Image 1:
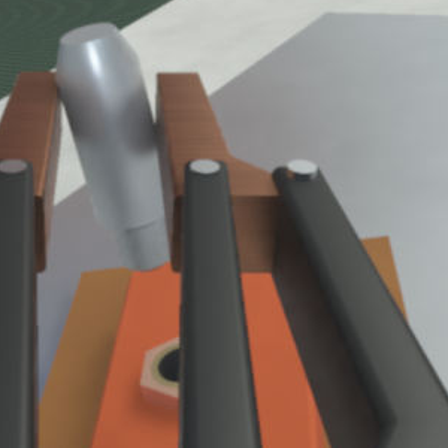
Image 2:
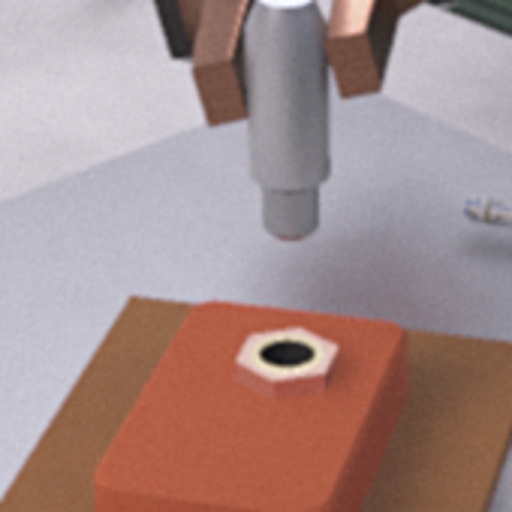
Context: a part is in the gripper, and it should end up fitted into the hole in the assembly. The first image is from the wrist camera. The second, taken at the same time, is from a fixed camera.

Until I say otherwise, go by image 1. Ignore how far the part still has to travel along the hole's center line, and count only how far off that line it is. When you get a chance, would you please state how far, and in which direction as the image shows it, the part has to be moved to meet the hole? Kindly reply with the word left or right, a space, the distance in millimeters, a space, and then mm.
right 1.4 mm
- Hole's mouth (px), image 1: [183, 364]
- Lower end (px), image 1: [149, 261]
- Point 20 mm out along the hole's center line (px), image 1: [165, 295]
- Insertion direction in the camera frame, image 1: [0.24, 0.89, 0.38]
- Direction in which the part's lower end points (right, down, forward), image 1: [0.24, 0.89, 0.38]
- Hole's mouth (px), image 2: [287, 354]
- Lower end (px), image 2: [290, 231]
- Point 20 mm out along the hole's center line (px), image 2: [285, 272]
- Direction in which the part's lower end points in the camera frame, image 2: [0.04, 0.93, 0.35]
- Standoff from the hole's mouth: 29.9 mm
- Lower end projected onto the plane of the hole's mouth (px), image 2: [293, 354]
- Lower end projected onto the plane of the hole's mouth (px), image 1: [177, 365]
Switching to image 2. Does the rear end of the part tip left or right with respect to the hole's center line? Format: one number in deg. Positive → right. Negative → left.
0
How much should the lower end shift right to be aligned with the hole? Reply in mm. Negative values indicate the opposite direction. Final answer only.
-1.4
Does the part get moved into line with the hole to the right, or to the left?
left
